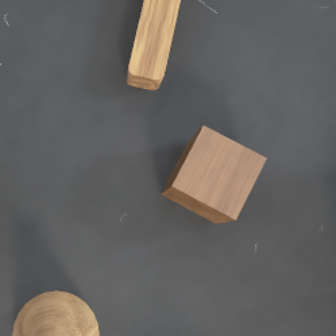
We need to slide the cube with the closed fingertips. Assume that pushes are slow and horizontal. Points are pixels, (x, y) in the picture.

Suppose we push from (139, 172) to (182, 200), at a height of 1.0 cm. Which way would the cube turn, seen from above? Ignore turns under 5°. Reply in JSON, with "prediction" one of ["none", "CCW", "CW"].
{"prediction": "CCW"}
